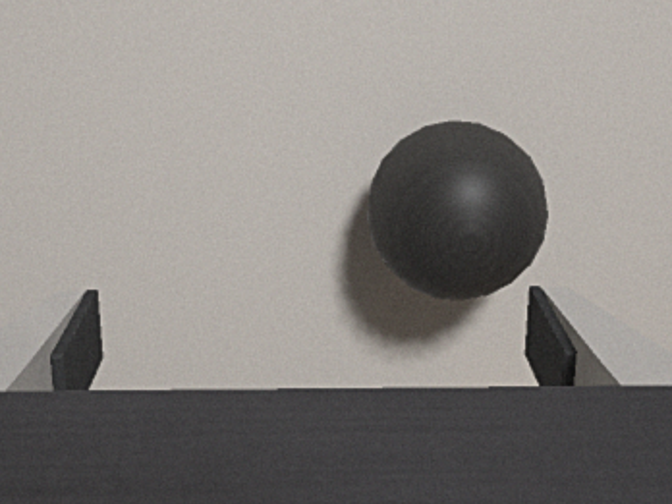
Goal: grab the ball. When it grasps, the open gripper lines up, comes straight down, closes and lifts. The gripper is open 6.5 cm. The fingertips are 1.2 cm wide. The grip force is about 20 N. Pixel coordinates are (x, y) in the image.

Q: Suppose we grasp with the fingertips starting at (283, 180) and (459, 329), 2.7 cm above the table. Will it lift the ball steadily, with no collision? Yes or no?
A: No
